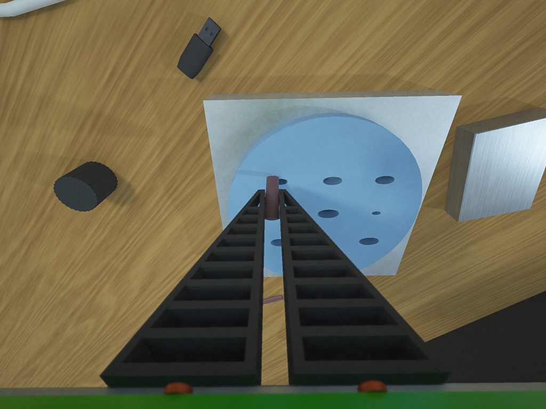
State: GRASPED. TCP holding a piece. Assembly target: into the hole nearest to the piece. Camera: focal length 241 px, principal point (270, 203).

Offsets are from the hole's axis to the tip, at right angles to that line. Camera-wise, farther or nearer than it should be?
Nearer

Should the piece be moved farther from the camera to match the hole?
Yes

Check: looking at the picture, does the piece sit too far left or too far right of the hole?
Too far left

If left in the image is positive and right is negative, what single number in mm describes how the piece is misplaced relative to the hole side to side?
+5 mm

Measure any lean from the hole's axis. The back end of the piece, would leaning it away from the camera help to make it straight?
No

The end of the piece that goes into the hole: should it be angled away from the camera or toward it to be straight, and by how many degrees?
Away from the camera, 8°

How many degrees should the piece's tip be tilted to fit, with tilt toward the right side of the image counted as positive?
-2°
